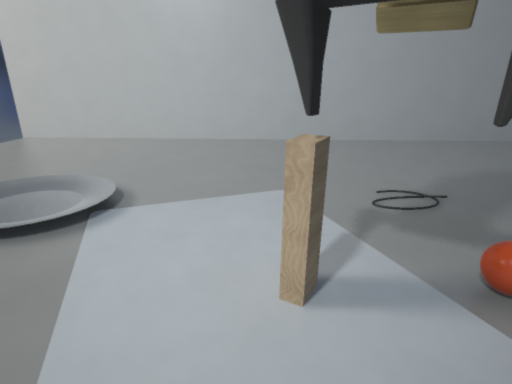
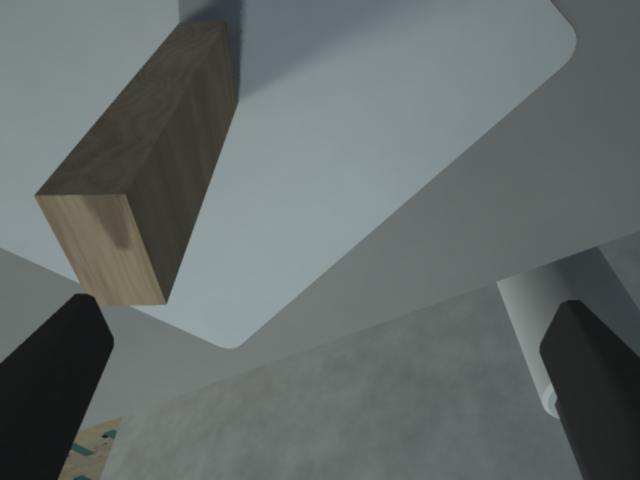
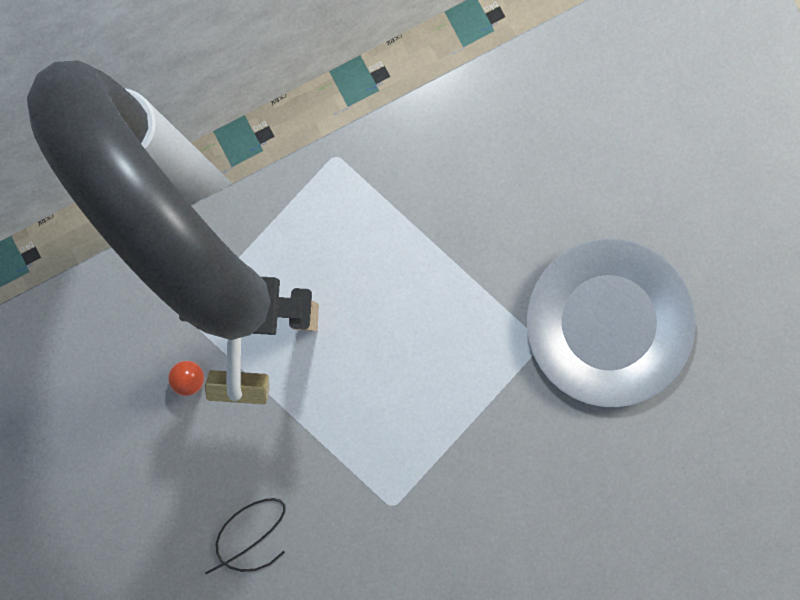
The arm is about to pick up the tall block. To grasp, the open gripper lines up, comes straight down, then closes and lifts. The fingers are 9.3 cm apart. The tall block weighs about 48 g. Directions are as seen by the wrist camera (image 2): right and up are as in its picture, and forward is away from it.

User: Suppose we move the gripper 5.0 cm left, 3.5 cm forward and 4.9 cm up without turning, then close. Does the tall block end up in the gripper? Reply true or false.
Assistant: true

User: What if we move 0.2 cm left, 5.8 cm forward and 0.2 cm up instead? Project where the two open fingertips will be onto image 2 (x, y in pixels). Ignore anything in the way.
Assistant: (180, 284) and (457, 288)

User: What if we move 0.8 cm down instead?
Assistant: (104, 358) and (550, 365)
